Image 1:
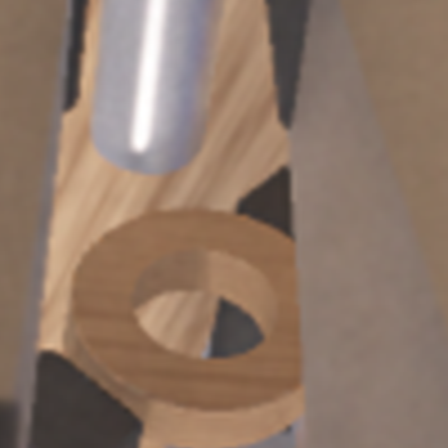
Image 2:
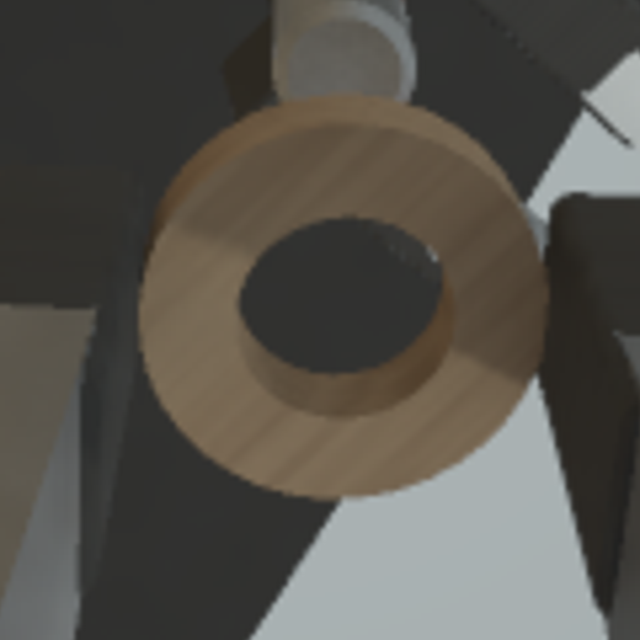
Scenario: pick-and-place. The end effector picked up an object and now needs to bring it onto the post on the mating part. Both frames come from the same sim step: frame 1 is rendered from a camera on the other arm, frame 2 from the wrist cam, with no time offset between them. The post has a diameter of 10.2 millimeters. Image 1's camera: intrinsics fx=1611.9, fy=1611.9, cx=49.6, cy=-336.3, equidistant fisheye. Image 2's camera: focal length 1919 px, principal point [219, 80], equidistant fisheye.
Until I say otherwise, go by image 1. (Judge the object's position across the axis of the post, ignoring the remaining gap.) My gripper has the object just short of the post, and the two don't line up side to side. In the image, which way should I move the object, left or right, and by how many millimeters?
Left, 8 mm

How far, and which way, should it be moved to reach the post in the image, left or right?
8 mm left

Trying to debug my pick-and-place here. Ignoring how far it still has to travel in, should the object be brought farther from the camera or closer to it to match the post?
Farther

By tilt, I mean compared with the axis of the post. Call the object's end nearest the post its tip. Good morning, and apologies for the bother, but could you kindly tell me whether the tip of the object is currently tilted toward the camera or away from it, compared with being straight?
Away
